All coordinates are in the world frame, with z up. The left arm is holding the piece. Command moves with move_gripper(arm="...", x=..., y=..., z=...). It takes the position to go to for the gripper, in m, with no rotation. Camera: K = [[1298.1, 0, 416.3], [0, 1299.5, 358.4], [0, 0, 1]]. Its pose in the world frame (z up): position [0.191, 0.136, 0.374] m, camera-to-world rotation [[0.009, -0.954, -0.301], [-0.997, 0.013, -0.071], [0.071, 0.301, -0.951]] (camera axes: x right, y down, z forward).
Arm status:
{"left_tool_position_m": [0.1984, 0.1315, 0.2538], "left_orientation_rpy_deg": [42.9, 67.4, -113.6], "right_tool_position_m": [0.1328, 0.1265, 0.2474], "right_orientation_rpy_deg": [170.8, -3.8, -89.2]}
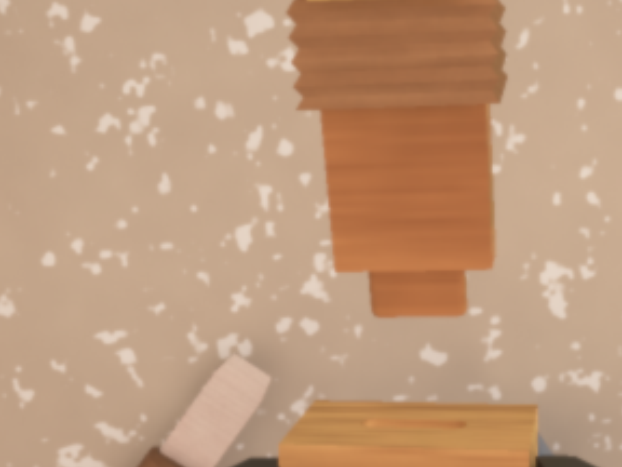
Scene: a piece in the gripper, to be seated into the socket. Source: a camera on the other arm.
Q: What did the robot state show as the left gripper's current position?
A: [0.1984, 0.1315, 0.2538]

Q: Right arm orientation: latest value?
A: [170.8, -3.8, -89.2]

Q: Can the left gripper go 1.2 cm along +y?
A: move_gripper(arm="left", x=0.1984, y=0.1435, z=0.2538)
